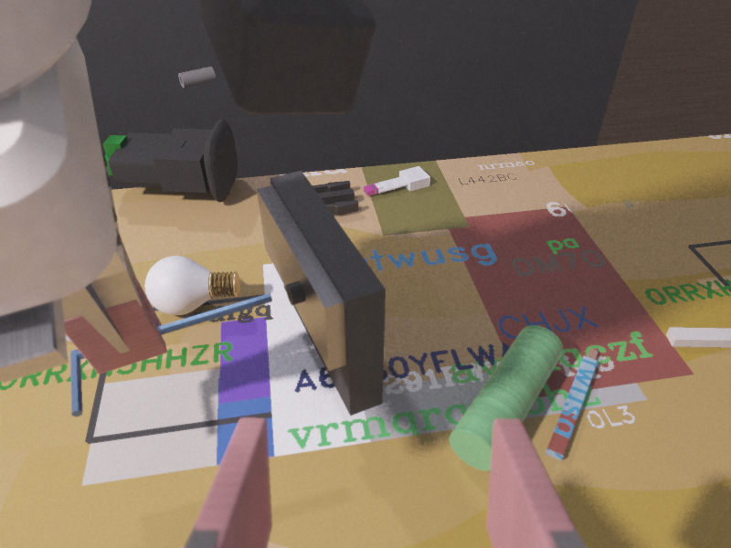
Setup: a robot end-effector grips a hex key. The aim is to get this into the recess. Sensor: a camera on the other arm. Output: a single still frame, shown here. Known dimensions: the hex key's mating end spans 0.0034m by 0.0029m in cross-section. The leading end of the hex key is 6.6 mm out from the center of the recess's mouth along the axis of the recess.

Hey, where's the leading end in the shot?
[271, 297]

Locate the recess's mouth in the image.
[289, 295]

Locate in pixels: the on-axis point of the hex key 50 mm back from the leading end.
[130, 339]

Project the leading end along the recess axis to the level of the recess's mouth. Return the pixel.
[288, 292]

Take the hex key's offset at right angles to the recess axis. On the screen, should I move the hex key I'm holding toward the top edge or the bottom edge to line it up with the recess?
bottom

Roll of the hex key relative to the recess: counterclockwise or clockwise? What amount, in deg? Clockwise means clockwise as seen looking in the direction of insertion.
Can't tell exactly from this view: somewhere between 34° clockwise and 16° counterclockwise. I'd look again from closer, or from another side.

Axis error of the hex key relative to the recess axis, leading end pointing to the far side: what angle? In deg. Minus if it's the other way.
-5

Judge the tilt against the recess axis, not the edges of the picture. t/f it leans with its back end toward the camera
false
